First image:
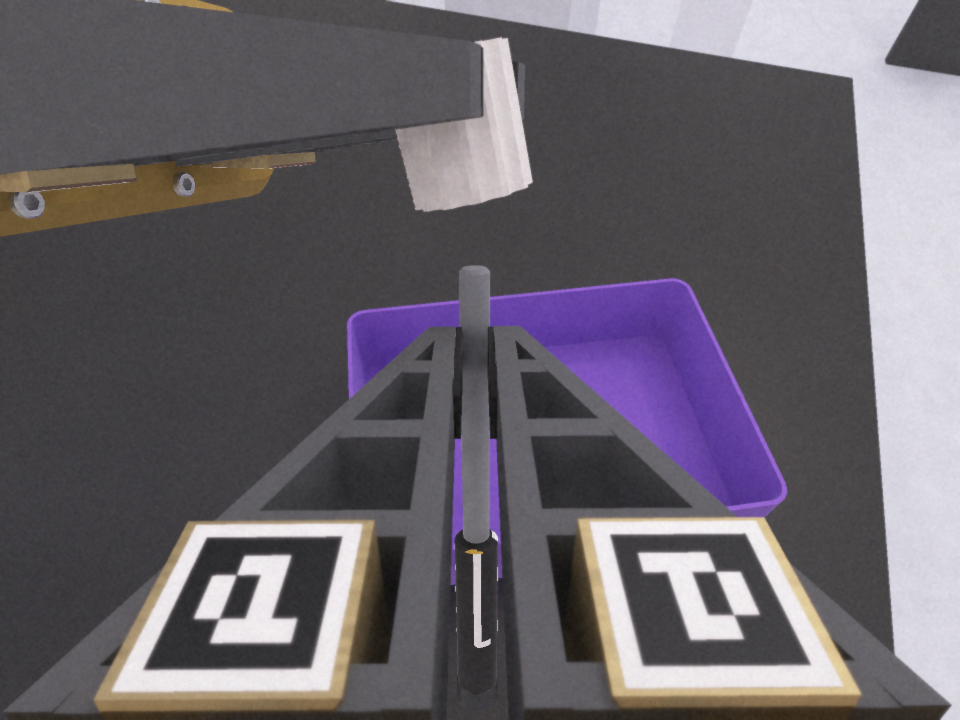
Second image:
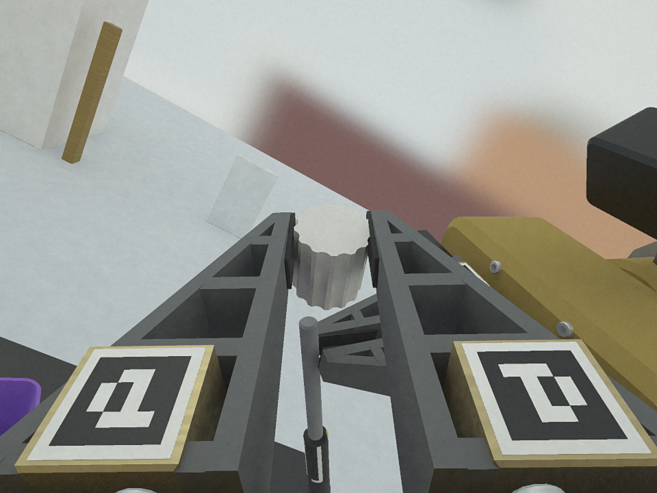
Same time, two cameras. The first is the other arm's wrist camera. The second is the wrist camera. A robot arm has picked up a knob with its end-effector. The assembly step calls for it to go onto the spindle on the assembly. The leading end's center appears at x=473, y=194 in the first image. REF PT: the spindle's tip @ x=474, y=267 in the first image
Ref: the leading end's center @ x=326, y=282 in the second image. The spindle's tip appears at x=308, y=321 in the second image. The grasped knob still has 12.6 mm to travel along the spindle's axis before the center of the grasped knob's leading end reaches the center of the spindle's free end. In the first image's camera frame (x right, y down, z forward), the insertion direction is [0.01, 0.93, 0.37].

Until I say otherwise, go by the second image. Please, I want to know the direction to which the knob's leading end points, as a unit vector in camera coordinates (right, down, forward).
[-0.08, 0.70, 0.71]

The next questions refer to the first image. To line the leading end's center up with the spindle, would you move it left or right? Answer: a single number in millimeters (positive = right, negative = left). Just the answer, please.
0.0

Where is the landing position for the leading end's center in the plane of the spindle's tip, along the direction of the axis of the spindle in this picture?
x=474, y=275

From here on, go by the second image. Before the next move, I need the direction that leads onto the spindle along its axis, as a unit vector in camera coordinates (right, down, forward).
[0.02, 0.83, 0.56]

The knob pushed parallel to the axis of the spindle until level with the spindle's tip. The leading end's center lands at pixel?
x=327, y=316

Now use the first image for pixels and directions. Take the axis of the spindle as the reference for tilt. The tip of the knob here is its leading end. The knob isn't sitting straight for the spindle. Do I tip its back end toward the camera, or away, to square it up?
Away

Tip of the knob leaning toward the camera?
No

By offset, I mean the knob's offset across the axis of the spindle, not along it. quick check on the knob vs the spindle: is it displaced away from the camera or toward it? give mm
toward the camera, 5.7 mm

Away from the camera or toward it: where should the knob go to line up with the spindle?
Away from it

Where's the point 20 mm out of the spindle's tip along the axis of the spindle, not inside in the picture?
x=473, y=143

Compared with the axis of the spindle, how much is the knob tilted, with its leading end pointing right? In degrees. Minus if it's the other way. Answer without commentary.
12.0

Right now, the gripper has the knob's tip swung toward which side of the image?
Right

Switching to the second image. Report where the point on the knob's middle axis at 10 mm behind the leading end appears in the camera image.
x=329, y=256

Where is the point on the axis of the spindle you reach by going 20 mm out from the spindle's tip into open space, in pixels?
x=304, y=264

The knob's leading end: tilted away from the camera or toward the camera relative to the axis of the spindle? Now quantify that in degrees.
11.1° away

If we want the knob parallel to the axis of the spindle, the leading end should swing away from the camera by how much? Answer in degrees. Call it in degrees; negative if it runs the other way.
-11.1
